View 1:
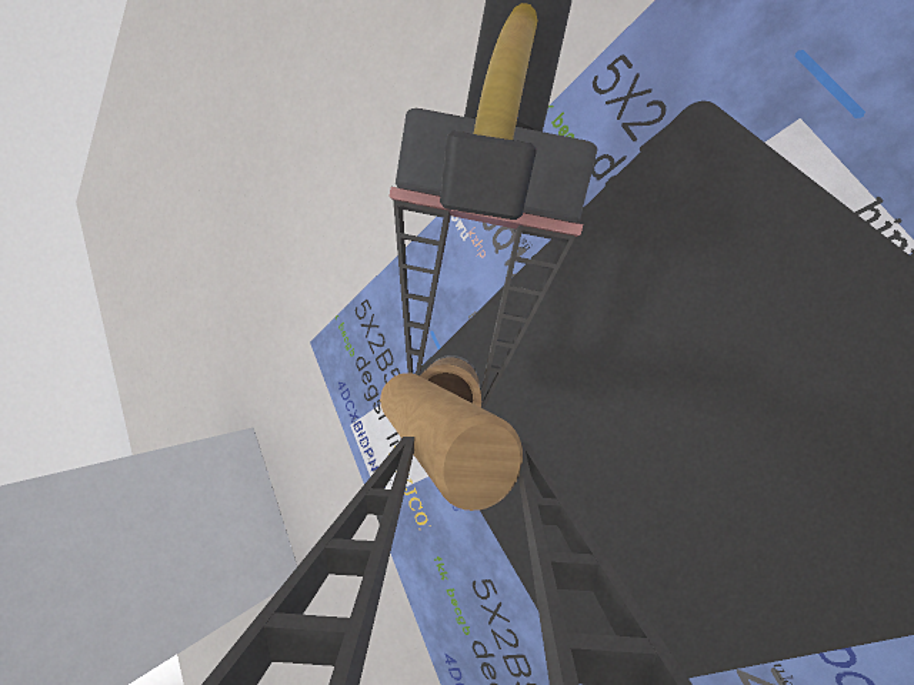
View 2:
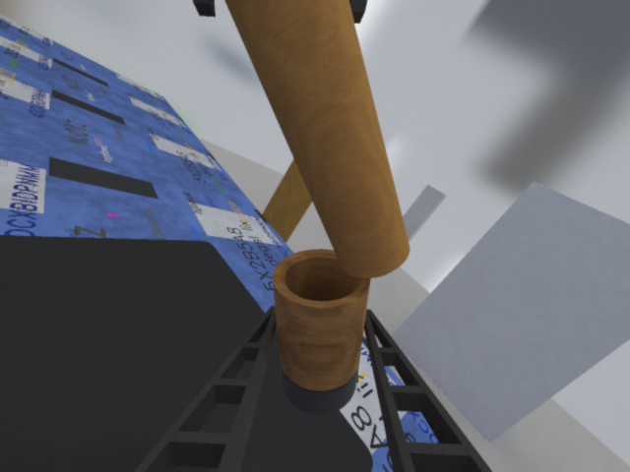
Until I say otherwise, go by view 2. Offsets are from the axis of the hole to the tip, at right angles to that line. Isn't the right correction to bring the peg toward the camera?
Yes
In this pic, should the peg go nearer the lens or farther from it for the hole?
Nearer
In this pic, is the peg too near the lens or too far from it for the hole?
Too far
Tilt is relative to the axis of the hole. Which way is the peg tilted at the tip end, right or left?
Right
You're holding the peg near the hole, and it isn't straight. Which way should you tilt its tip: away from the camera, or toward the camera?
toward
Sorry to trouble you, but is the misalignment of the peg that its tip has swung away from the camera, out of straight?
Yes
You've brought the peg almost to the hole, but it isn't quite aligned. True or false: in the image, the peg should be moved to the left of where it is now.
True
